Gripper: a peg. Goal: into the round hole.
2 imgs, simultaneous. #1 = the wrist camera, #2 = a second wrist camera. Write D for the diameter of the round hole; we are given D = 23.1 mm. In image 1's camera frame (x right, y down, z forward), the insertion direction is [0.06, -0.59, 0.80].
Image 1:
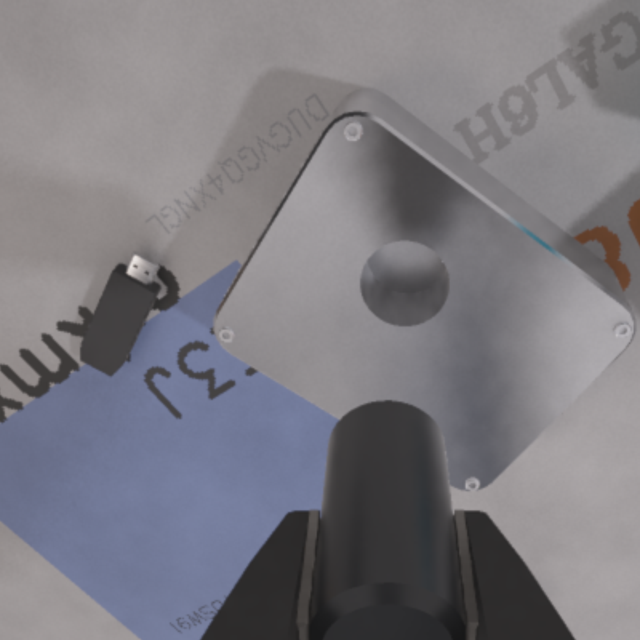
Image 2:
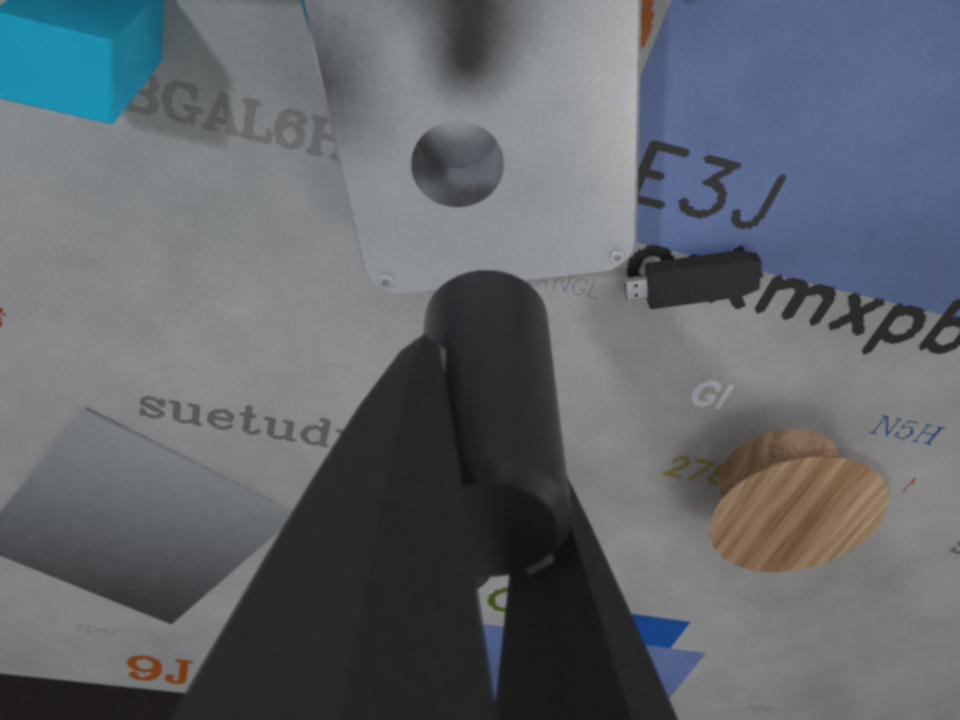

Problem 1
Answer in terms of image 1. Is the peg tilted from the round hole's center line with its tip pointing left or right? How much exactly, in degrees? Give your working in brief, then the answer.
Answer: Tip at (386, 445)
30 mm back along its center line: (387, 549)
If it were straight, that would be at (376, 548)
The difference has a component of 10.6 px right
At about 6.22 px/mm, that's 10.6 / 6.22 = 1.7 mm
Its back end leans asin(1.7 / 30) = 3° that way, so its tip points left
So: Left, 3 degrees
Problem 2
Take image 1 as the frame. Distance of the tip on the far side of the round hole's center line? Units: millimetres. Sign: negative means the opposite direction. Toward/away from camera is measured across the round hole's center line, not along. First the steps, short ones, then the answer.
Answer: Image 1: tip at (386, 445), round hole at (404, 285)
Image 2: tip at (486, 317), round hole at (457, 165)
Let g be the gap along the axis, d the offset away from image 1's camera, and s the offset to the right in image 1
s ≈ -0.7 mm
In image 1 it looks 30.0 mm out along the axis: 0.38 g + 0.93 d = 30.0
In image 2 it looks 27.0 mm out along the axis: 0.43 g - 0.52 d - 0.73 s = 27.0
Solving: g = 67.3 mm, d = 4.7 mm
So: +4.7
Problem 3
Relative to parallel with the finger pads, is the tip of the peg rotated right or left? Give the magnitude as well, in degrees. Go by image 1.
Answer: 0 degrees
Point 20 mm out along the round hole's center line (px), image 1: (401, 318)
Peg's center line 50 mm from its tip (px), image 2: (488, 525)
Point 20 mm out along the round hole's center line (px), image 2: (458, 204)
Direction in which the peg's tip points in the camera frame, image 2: [0.00, -0.59, 0.80]
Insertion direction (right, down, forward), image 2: [-0.03, -0.63, 0.78]
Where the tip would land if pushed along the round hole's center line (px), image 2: (474, 156)
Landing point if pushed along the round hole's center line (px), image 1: (400, 302)
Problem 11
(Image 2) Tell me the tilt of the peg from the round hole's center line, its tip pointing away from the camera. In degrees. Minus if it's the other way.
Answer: +3
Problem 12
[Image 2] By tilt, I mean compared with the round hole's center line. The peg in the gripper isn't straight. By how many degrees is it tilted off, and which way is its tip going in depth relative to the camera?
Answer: 3°, tip away from the camera
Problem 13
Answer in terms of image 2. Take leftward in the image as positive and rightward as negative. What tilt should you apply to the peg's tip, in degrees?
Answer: 2°
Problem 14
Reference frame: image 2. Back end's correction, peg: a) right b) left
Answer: a
